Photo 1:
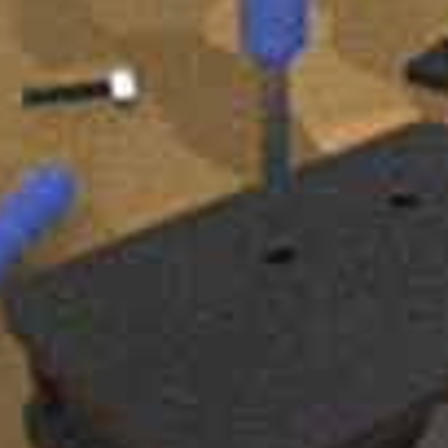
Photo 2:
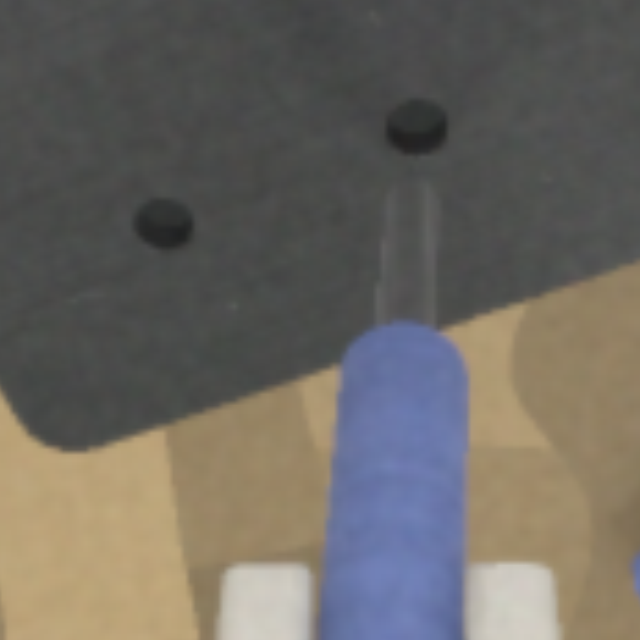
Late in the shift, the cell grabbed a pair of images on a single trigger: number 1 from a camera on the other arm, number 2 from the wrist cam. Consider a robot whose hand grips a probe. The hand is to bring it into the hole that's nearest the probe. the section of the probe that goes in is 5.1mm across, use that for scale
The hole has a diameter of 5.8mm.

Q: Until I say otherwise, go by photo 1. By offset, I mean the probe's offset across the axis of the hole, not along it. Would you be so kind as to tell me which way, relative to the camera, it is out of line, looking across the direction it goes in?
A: Away from the camera
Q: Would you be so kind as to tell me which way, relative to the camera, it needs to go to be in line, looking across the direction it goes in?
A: Toward the camera
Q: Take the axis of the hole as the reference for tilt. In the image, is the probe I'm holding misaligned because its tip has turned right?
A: No
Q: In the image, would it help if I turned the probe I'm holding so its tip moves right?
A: Yes
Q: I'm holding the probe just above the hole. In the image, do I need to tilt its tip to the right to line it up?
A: Yes
